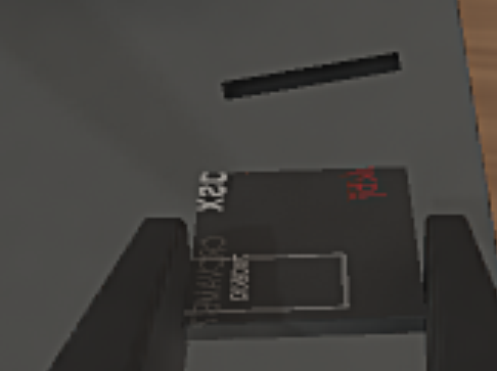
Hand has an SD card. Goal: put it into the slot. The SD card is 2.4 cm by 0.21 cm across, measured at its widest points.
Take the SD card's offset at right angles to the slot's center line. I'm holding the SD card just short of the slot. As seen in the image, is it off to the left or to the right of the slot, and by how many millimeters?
To the right, 0.7 mm
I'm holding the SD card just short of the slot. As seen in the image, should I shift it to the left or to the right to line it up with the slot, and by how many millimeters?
To the left, 0.7 mm
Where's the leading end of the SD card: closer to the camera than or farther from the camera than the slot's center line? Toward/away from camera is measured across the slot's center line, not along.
Closer
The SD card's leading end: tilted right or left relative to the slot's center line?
Left
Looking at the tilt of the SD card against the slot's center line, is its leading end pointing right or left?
Left
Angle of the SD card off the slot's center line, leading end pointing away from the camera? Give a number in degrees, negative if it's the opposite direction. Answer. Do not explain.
1
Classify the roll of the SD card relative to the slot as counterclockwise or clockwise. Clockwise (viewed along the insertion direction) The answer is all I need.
Clockwise
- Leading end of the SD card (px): x=304, y=177
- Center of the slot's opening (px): x=310, y=76
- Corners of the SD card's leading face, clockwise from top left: x=202, y=172, x=406, y=165, x=406, y=181, x=203, y=188
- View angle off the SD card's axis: 28 degrees
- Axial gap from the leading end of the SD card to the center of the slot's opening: 29.8 mm
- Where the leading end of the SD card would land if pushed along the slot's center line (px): x=316, y=72
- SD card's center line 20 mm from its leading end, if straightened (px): x=294, y=267
